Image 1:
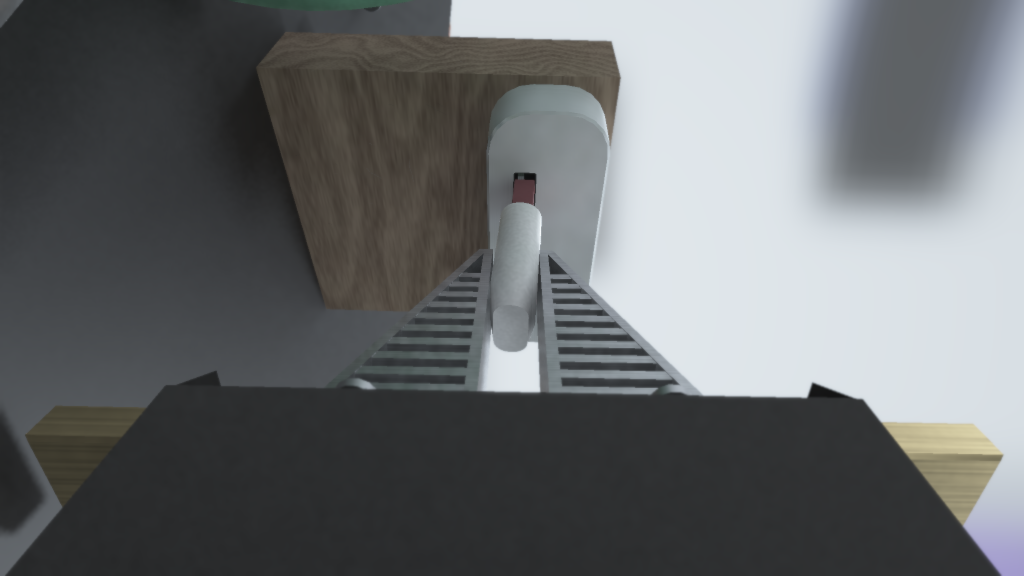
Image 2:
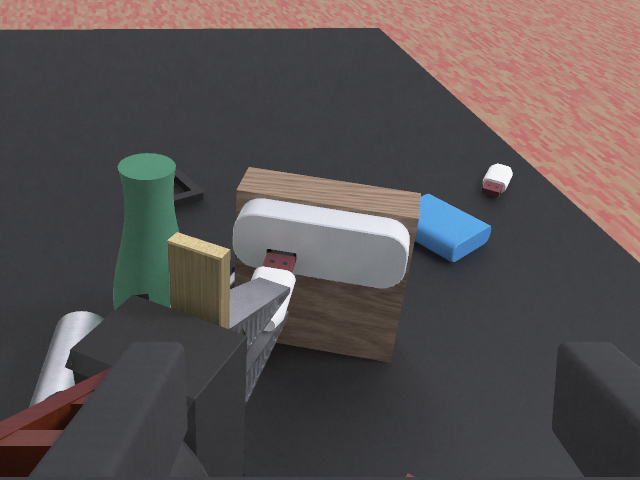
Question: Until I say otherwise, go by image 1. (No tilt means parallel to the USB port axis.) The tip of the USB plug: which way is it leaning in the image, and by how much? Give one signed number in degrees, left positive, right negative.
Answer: -2.7°
